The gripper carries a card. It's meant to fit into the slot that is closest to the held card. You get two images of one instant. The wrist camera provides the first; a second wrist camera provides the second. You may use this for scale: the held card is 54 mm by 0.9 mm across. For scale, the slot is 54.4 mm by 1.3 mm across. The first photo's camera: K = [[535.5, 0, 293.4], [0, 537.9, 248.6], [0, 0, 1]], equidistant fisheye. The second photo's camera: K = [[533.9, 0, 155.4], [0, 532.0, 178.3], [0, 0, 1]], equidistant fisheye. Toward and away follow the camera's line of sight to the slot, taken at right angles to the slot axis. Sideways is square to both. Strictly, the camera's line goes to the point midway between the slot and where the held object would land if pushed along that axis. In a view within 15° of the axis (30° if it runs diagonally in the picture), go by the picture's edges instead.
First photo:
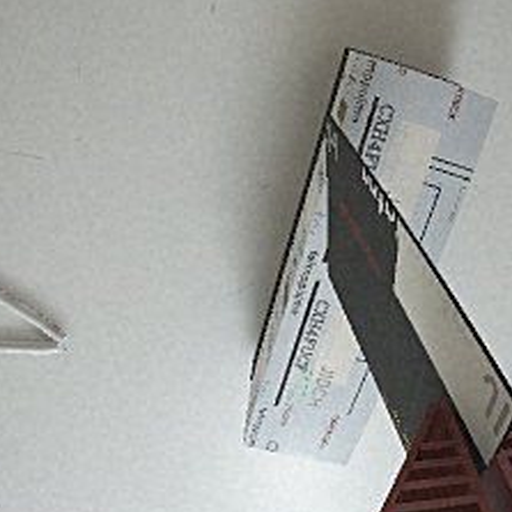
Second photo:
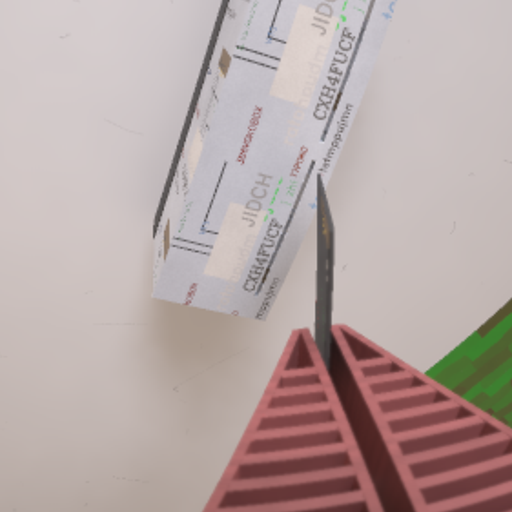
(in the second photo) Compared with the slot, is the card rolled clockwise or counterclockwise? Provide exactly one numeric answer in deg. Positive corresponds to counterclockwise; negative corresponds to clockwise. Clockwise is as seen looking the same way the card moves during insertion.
+20

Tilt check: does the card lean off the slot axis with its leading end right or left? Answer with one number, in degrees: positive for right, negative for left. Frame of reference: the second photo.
+6

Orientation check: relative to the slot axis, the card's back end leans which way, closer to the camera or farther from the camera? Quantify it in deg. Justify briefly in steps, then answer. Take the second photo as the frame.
Leading end at (318, 259)
50 mm back along its center line: (321, 315)
If it were straight, that would be at (366, 367)
The difference has a component of 55.0 px closer to the camera
At about 2.97 px/mm, that's 55.0 / 2.97 = 18.5 mm
Its back end leans asin(18.5 / 50) = 22° that way, so its leading end points farther from the camera
Answer: closer, 22 degrees

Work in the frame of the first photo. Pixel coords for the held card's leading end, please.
(328, 201)

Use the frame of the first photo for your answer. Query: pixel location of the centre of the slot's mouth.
(350, 182)

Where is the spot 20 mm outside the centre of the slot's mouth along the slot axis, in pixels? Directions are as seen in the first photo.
(356, 203)

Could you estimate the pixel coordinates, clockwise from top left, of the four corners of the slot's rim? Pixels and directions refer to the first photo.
(374, 99), (378, 100), (327, 259), (323, 258)

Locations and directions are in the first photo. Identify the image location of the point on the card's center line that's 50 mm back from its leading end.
(400, 339)

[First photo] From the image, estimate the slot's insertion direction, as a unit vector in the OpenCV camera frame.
[0.01, -0.40, 0.92]

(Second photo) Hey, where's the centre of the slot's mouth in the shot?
(284, 233)

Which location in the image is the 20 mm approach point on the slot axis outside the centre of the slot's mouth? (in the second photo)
(297, 264)

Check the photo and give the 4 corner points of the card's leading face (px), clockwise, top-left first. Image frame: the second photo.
(317, 177), (320, 177), (316, 334), (314, 334)

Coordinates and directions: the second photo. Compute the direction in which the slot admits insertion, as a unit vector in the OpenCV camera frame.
[0.01, -0.40, 0.92]

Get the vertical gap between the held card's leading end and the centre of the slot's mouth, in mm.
17.6 mm

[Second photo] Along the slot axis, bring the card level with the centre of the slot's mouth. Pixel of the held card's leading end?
(305, 231)

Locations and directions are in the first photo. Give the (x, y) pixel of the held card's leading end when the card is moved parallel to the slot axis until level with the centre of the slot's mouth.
(325, 183)

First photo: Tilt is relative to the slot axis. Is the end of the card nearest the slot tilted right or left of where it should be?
left

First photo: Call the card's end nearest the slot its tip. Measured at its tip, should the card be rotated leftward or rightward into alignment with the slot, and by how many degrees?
Rightward, 11°
